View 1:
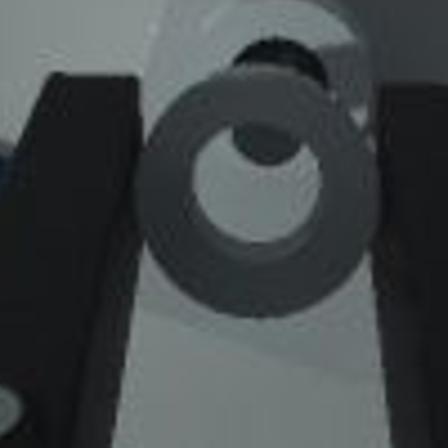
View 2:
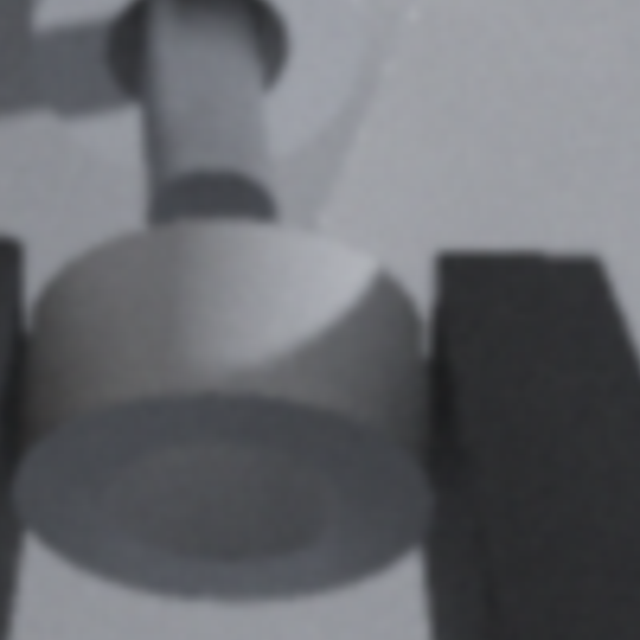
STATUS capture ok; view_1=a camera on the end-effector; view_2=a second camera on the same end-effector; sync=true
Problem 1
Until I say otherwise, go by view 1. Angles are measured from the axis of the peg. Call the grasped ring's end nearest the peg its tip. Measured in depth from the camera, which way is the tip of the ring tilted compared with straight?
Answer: Away from the camera

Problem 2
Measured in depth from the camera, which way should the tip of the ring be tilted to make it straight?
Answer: Toward the camera

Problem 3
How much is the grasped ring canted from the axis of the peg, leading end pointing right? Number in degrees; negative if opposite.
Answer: -1.5

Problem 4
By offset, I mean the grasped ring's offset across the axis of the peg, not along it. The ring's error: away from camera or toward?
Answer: Away from the camera.
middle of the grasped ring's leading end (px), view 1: (256, 177)
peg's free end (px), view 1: (267, 130)
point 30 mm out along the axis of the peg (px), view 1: (242, 235)
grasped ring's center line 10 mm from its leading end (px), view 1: (256, 191)
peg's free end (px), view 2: (211, 219)
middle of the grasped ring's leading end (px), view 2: (225, 333)
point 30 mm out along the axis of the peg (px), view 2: (242, 617)
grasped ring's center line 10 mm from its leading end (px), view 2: (222, 491)
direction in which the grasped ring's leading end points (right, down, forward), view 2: [0.06, -0.71, 0.70]
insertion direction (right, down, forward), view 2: [-0.01, -0.55, 0.84]
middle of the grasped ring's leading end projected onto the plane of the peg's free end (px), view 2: (215, 202)
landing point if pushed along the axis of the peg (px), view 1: (265, 142)

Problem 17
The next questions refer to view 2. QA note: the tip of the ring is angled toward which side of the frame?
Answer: Right

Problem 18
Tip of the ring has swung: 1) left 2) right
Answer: 2

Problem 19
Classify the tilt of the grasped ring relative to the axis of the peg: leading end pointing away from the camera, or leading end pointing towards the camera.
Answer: towards

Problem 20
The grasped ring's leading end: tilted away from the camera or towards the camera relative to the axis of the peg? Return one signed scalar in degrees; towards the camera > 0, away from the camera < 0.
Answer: 12.1
